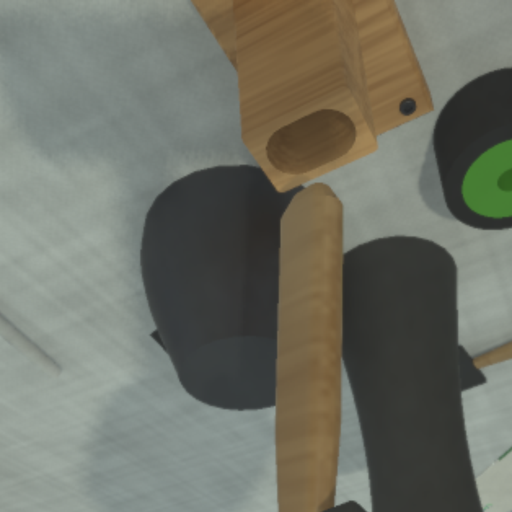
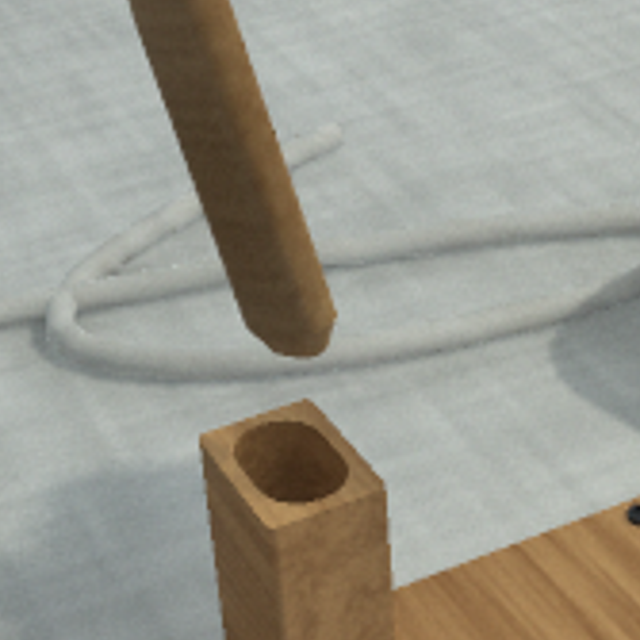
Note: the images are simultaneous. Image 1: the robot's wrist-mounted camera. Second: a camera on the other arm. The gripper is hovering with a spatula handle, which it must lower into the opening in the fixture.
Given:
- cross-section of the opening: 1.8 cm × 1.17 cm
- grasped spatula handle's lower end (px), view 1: [312, 194]
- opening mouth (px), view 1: [310, 143]
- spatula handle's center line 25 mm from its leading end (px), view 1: [309, 323]
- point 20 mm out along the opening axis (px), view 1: [320, 221]
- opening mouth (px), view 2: [290, 460]
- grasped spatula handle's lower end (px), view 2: [300, 347]
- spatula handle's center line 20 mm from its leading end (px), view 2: [248, 201]
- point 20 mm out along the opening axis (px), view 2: [276, 325]
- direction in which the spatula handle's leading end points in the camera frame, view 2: [0.30, 0.87, 0.39]
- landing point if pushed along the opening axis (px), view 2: [310, 454]
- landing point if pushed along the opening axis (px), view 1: [304, 132]
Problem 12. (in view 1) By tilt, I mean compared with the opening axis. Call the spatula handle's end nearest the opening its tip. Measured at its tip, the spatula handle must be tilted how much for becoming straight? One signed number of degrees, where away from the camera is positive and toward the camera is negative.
+13°
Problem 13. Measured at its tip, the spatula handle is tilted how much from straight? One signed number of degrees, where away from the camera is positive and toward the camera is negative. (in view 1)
-13°
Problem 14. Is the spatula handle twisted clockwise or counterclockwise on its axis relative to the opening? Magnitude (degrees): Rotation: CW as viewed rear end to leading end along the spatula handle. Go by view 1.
23° counterclockwise
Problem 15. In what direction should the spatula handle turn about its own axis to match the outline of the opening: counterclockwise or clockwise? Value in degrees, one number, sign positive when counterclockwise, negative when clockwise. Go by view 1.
-23
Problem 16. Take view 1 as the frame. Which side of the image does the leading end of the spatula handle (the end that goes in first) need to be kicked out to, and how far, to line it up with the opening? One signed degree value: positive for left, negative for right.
7°
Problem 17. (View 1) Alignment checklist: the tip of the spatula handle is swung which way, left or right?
right
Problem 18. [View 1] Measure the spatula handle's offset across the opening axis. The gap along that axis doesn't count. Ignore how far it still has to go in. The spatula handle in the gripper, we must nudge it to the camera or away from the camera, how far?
Away from the camera, 2.6 mm.
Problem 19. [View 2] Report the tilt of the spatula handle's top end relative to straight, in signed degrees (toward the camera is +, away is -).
-7°
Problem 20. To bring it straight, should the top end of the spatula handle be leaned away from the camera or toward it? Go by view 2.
Lean it 7 degrees toward the camera.
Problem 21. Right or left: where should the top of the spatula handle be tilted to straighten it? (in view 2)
right
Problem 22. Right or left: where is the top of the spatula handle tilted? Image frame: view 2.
left
